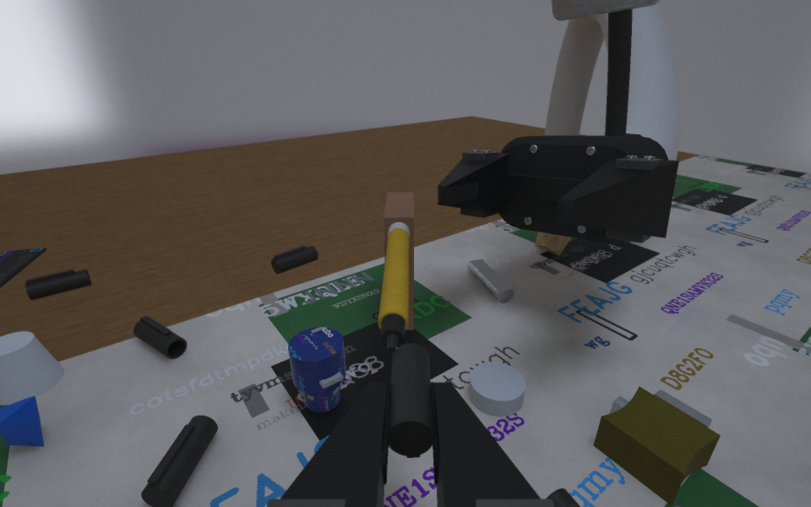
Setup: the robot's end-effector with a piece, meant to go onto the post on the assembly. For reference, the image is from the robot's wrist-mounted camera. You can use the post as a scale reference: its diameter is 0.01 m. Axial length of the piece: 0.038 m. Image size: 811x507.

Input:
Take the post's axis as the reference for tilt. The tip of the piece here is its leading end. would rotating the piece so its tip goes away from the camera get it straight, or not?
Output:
no

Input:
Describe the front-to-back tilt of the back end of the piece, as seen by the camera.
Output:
Leaning toward the camera

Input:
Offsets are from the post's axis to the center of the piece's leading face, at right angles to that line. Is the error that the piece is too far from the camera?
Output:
Yes

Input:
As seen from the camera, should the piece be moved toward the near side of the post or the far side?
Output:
near

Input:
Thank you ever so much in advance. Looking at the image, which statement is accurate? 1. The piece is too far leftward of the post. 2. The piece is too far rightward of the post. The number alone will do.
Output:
2
